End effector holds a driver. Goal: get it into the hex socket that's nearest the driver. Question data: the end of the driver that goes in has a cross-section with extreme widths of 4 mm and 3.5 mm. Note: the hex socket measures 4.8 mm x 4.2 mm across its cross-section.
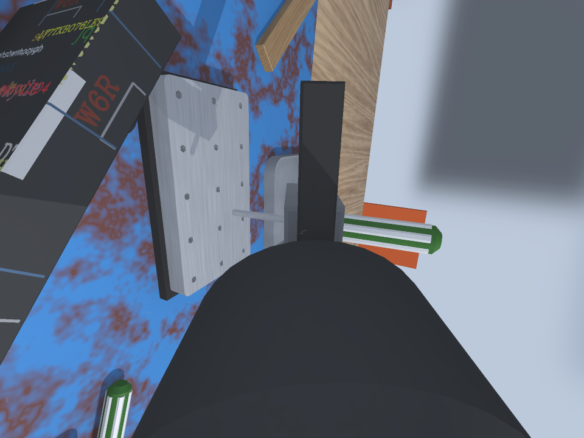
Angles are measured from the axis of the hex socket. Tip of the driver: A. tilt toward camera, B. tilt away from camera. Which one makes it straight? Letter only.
B

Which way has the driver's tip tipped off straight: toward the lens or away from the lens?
Toward the lens, by 5.8°.

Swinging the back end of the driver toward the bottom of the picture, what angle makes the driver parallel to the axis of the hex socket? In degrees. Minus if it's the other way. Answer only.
2.2

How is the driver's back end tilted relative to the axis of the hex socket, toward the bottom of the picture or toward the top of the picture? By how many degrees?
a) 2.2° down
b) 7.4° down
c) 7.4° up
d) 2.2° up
d

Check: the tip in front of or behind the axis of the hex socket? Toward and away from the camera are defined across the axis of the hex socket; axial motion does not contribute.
In front

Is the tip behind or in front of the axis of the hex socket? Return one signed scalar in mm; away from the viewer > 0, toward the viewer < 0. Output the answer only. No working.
-3.7

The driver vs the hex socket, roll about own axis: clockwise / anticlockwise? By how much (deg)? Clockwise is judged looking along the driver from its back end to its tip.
Unclear from this view: somewhere between 41.0° clockwise and 9.0° anticlockwise. A closer look or another angle would help.
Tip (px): [233, 212]
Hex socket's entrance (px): [187, 196]
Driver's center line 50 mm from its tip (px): [313, 223]
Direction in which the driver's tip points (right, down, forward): [-0.94, -0.13, 0.31]
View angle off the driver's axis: 59.1°
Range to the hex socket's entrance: 20.0 cm
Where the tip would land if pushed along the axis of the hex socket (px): [181, 202]
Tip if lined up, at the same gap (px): [238, 205]
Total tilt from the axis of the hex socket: 6.2°
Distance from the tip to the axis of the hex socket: 5.9 mm
